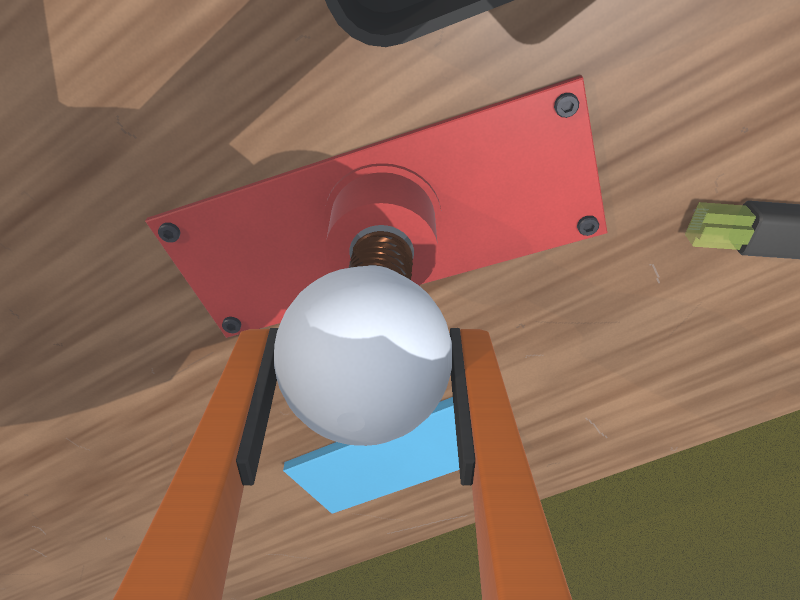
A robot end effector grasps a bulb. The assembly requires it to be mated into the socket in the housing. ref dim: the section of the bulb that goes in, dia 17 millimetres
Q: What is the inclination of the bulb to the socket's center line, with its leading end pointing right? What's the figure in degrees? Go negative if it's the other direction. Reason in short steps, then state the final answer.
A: Leading end at [383, 256]
50 mm back along its center line: [357, 389]
If it were straight, that would be at [377, 391]
The difference has a component of 20.6 px left
At about 4.84 px/mm, that's 20.6 / 4.84 = 4.3 mm
Its back end leans asin(4.3 / 50) = 5° that way, so its leading end points right
=> 5

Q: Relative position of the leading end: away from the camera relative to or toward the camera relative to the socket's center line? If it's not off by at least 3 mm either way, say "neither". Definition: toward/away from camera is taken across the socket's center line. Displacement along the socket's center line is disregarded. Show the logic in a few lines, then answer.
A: Leading end at [383, 256], socket at [381, 252]
Gap along the axis ≈ 4.6 mm
Pushed straight in, it lands at [383, 246]
Its miss has a component of 6.2 px toward the camera
Scale that way ≈ 3.01 px/mm
Offset = 6.2 / 3.01 = 2.1 mm
=> neither
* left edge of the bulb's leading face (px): [354, 253]
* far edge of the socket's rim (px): [380, 279]
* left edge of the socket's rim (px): [349, 251]
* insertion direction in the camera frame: [0.00, -0.62, 0.79]
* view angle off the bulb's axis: 34°
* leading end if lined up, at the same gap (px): [381, 262]
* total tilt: 5°
